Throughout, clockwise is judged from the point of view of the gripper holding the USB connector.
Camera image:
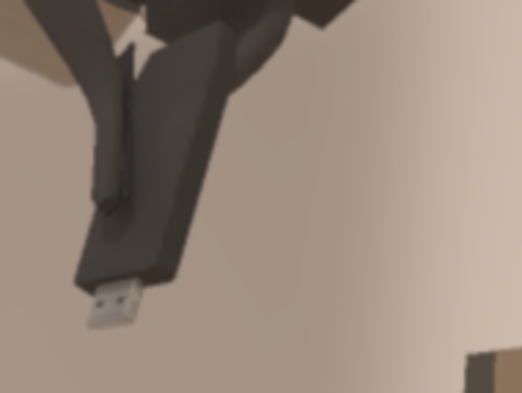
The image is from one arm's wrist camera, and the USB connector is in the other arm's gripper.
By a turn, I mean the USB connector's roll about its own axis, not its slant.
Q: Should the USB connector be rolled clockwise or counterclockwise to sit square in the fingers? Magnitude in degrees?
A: clockwise, 15°
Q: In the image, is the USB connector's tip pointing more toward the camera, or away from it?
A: toward
